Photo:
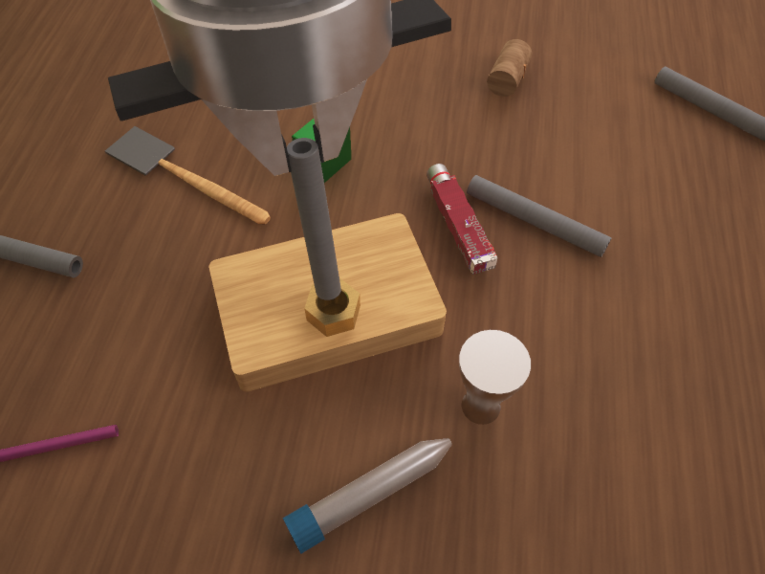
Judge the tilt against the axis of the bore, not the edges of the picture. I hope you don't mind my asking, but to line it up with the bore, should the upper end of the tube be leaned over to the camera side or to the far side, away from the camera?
Camera side

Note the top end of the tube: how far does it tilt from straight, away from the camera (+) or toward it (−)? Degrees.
7°

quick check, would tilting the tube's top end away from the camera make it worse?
yes

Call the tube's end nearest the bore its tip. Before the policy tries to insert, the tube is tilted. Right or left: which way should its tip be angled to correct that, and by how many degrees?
Left, 2 degrees

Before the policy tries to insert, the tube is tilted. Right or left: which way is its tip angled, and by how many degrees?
Right, 2 degrees

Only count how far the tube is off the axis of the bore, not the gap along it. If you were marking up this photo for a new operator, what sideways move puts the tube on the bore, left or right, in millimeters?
Right, 1.5 mm

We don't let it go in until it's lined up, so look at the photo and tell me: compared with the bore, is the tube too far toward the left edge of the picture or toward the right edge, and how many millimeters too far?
Toward the left edge, 1.5 mm

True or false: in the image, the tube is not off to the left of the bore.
False
